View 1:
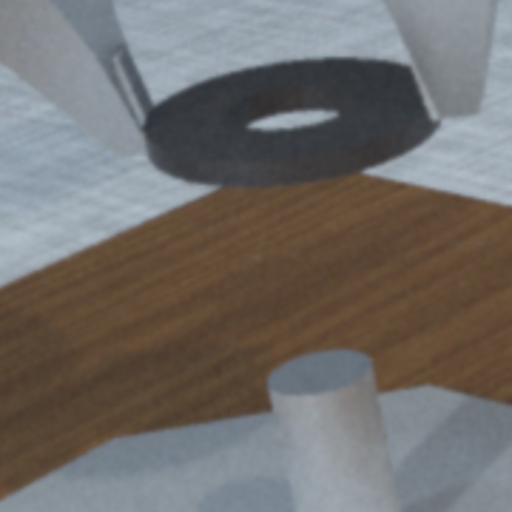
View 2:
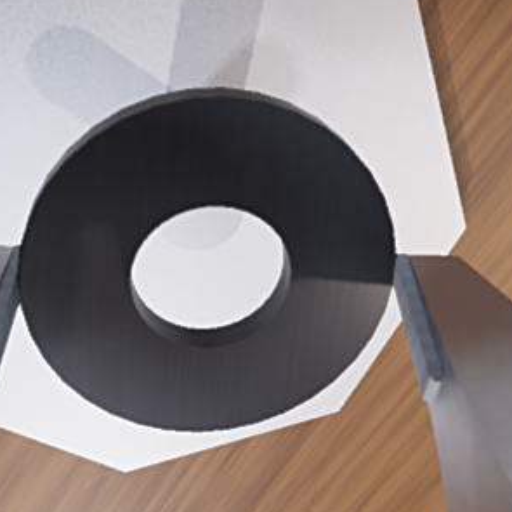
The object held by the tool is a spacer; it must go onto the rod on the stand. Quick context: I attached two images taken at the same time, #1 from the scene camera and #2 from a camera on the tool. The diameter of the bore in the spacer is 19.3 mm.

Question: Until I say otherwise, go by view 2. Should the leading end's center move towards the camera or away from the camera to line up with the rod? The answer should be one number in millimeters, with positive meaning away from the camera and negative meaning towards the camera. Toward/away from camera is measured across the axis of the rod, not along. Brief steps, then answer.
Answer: View 2: leading end at (207, 262), rod at (198, 209)
View 1: leading end at (294, 133), rod at (319, 372)
Let g be the gap along the axis, d the offset away from view 2's camera, and s the offset to the right in view 2
s ≈ 0.8 mm
In view 2 it looks 6.7 mm out along the axis: 0.42 g + 0.91 d - 0.01 s = 6.7
In view 1 it looks 36.7 mm out along the axis: 0.92 g - 0.37 d - 0.14 s = 36.7
Solving: g = 36.2 mm, d = -9.4 mm
=> 9.4
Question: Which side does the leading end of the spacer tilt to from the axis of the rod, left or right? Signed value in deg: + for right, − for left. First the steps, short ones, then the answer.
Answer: Leading end at (207, 262)
10 mm back along its center line: (217, 306)
If it were straight, that would be at (211, 306)
The difference has a component of 6.0 px right
At about 8.89 px/mm, that's 6.0 / 8.89 = 0.7 mm
Its back end leans asin(0.7 / 10) = 4° that way, so its leading end points left
=> -4
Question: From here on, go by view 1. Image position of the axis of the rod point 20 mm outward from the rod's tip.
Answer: (294, 255)
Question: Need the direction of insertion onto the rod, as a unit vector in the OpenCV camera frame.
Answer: [0.17, 0.89, 0.42]
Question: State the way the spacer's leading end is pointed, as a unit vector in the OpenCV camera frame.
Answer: [0.11, 0.89, 0.44]
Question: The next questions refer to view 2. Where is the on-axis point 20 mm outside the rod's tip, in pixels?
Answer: (202, 265)
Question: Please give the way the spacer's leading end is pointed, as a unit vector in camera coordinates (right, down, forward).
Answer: [-0.10, -0.35, 0.93]
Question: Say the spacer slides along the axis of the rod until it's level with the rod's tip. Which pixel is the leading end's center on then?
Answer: (199, 160)
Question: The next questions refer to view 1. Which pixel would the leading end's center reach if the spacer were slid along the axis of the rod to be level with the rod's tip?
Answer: (339, 346)
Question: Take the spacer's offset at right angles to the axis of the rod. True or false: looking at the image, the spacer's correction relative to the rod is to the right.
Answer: False
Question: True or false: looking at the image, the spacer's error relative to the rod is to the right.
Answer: True
